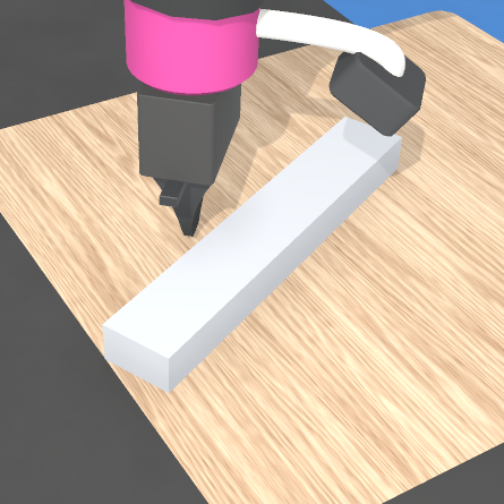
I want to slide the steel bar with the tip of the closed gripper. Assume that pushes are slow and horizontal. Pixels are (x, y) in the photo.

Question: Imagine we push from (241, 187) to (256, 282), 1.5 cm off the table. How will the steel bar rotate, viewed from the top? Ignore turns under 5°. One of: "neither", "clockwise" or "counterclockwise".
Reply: counterclockwise
